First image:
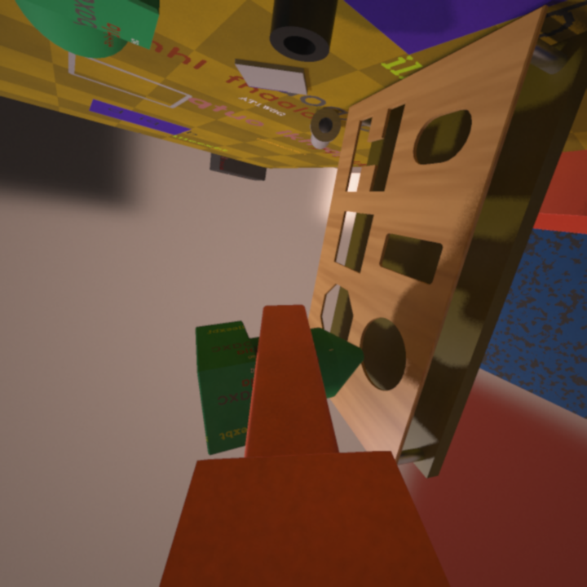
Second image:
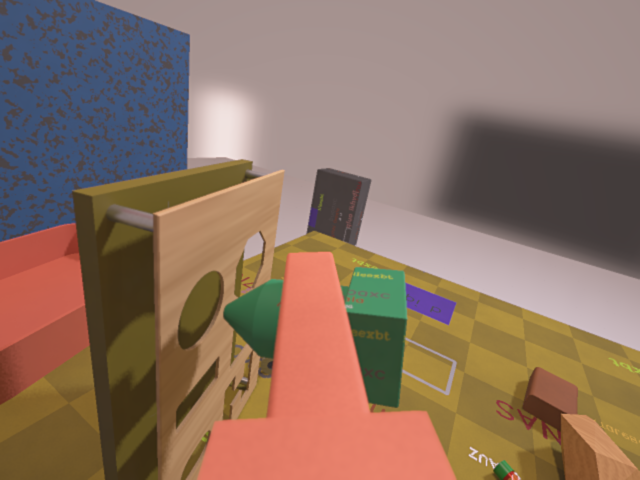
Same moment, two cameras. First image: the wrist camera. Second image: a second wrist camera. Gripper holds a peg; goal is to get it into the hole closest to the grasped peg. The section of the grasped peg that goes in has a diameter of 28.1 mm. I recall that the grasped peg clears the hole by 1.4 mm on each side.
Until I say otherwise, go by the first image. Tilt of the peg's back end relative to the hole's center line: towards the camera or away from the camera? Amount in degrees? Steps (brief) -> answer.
If it were straight, the peg would be seen about 56° from end-on
It's seen about 62° from end-on
Its back end leans 62 - 56 = 6° away from the camera, so its tip points towards the camera
So: away, 6°

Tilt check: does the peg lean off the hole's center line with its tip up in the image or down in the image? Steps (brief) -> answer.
Tip at (360,354)
50 mm back along its center line: (242,377)
If it were straight, that would be at (243,356)
The difference has a component of 21.7 px down in the image
At about 2.8 px/mm, that's 21.7 / 2.8 = 7.8 mm
Its back end leans asin(7.8 / 50) = 9° that way, so its tip points up in the image
So: up

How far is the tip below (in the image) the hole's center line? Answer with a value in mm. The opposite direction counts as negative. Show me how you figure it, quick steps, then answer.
Tip at (360,354), hole at (380,353)
Gap along the axis ≈ 9.0 mm
Pushed straight in, it lands at (377,354)
Its miss has a component of 0.8 px down in the image
Scale that way ≈ 2.36 px/mm
Offset = 0.8 / 2.36 = 0.3 mm
So: 0.3

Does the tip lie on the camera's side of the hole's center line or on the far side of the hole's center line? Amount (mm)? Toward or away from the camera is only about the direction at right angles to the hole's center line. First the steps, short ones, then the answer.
The first image: tip at (360,354), hole at (380,353)
The second image: tip at (226,311), hole at (203,309)
Let g be the gap along the axis, d the offset away from the first image's camera, and s the offset downward in the first image
s ≈ 0.3 mm
In the first image it looks 8.2 mm out along the axis: 0.79 g + 0.61 d = 8.2
In the second image it looks -1.8 mm across the axis (down is positive): -0.93 d - 0.36 s = -1.8
Solving: g = 9.0 mm, d = 1.8 mm
So: far side, 1.8 mm
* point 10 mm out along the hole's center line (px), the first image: (360,353)
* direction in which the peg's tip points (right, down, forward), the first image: [0.95, -0.11, 0.30]
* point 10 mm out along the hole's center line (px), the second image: (227,317)
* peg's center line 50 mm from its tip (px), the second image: (358,328)
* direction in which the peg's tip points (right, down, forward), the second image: [-0.98, -0.07, 0.21]
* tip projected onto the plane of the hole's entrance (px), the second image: (205,305)
